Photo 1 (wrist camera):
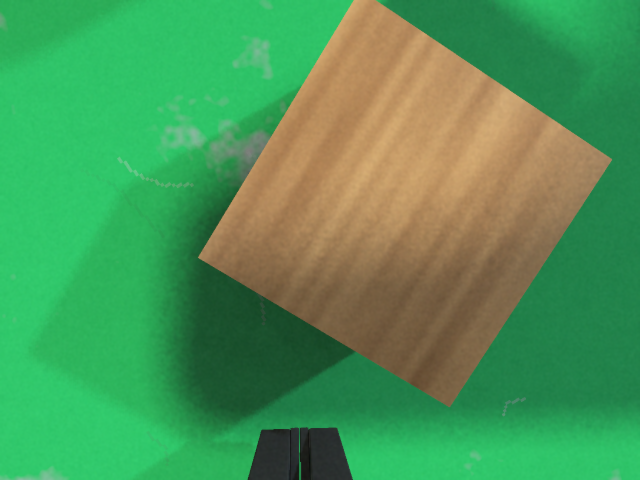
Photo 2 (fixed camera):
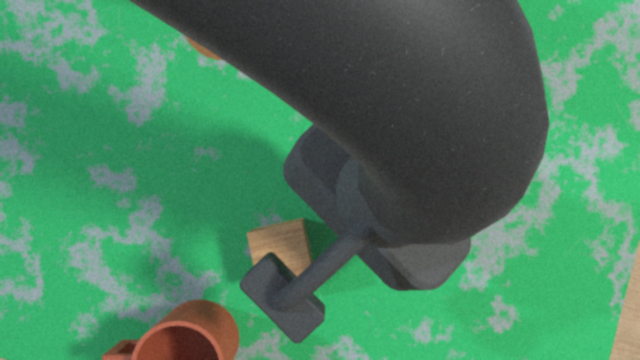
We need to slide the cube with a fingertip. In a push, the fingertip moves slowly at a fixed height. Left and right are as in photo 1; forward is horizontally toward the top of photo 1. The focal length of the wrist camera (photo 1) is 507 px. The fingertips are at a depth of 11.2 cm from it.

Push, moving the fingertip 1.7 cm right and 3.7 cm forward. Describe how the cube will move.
It slides, and turns counterclockwise by about 15° (seen from above).

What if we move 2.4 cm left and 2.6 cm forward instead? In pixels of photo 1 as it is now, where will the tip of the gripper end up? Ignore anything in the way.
(187, 330)

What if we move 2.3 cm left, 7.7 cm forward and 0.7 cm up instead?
(178, 75)

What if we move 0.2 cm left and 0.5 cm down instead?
(290, 430)

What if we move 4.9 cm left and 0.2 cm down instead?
(79, 442)
